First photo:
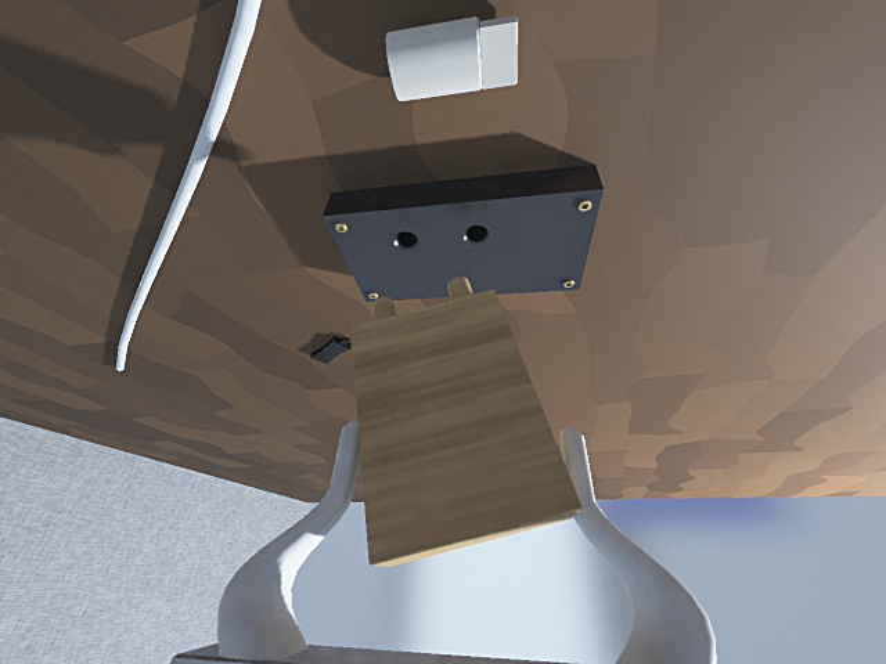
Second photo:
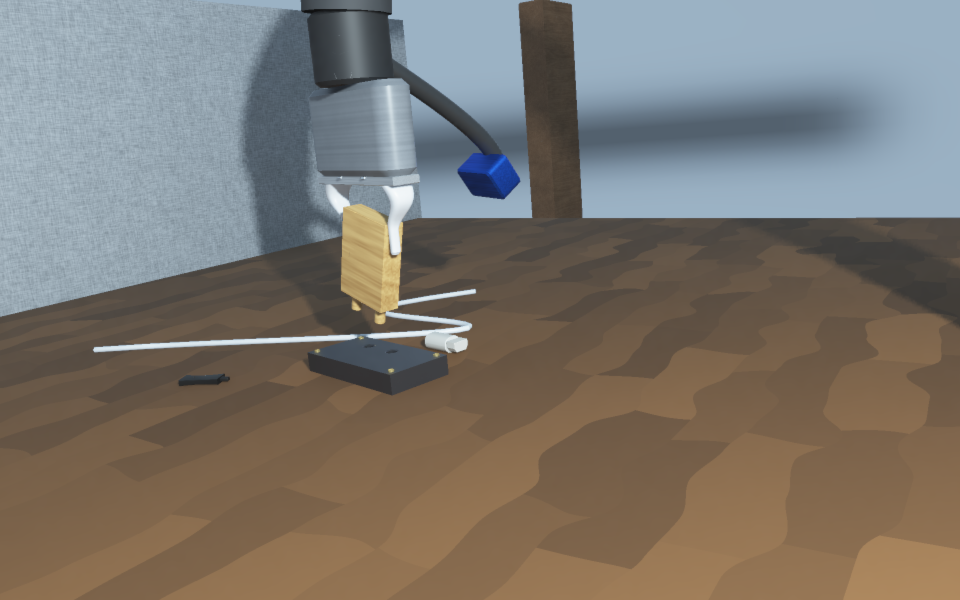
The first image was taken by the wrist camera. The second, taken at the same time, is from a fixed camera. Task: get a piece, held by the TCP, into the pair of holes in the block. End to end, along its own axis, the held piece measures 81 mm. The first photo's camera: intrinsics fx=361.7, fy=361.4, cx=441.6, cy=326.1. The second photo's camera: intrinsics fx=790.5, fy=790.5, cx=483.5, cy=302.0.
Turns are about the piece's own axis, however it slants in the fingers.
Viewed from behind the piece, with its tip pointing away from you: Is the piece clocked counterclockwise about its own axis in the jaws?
Yes
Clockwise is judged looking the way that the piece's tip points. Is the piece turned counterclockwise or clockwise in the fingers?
Counterclockwise
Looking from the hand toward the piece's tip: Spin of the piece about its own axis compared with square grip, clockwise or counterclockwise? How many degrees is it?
7 degrees counterclockwise
